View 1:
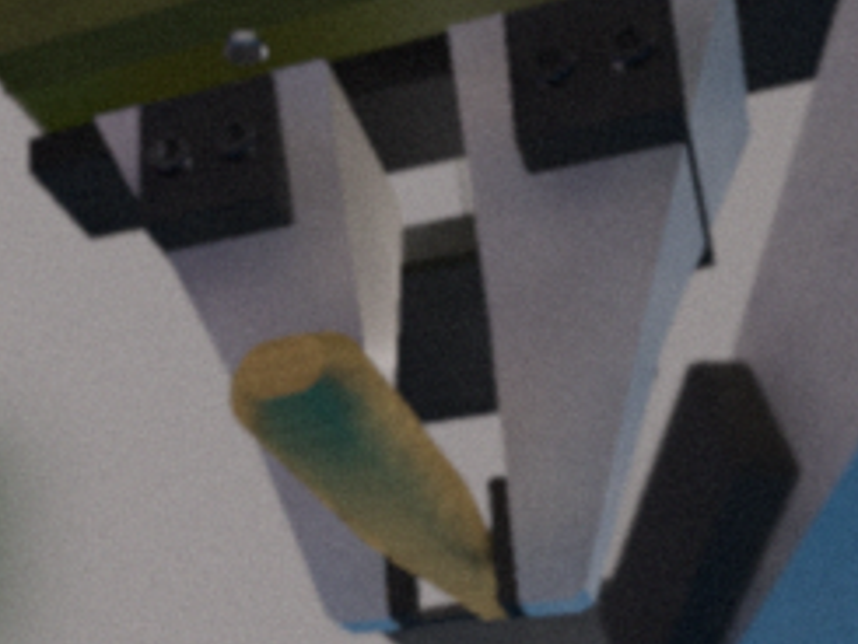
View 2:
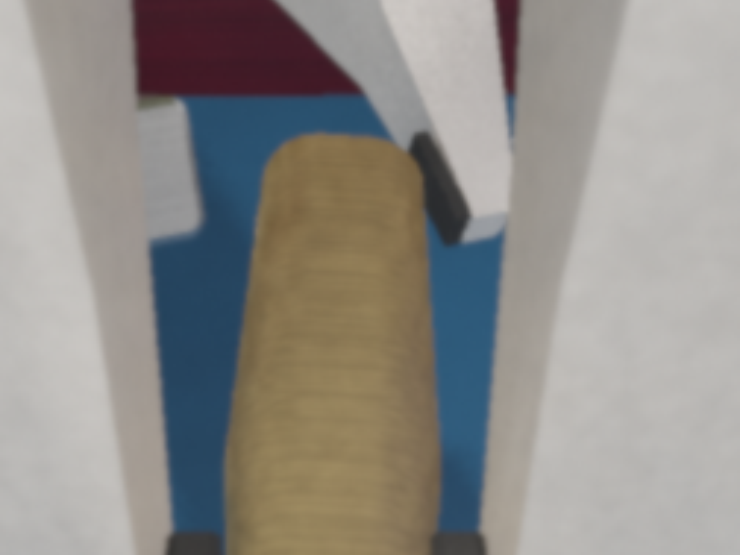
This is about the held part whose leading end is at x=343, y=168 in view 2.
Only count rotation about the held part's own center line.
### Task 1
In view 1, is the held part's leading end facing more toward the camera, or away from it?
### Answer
toward
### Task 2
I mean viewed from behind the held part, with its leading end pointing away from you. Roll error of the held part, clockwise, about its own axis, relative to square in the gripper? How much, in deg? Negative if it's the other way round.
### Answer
+3
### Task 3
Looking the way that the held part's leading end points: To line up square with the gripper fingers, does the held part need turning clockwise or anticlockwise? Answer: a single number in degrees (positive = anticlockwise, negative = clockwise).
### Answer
+3
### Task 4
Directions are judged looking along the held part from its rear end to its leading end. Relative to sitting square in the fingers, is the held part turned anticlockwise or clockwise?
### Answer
clockwise
